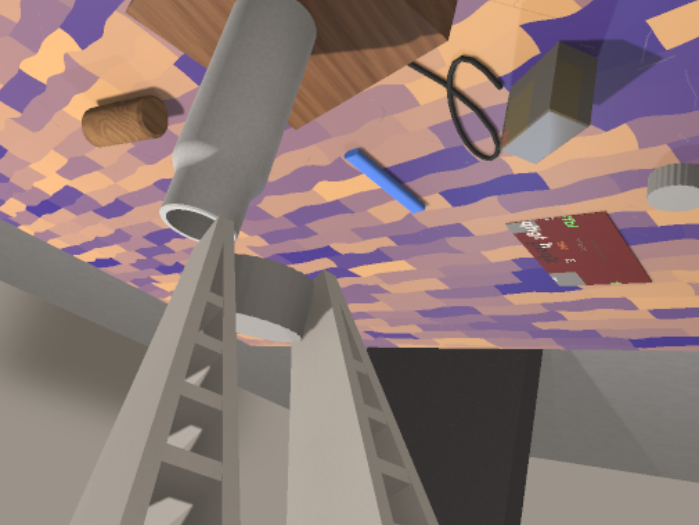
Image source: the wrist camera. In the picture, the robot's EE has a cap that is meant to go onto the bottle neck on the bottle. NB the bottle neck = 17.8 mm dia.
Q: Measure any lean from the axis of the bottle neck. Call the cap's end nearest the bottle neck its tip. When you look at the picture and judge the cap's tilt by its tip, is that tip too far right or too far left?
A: The tip is too far left.

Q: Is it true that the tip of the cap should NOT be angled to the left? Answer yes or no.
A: yes

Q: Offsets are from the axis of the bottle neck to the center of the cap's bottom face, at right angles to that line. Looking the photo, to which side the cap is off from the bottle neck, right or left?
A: Right

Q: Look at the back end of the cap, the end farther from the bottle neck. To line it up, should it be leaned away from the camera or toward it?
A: Toward it

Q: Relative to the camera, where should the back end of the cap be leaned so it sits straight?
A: Toward the camera
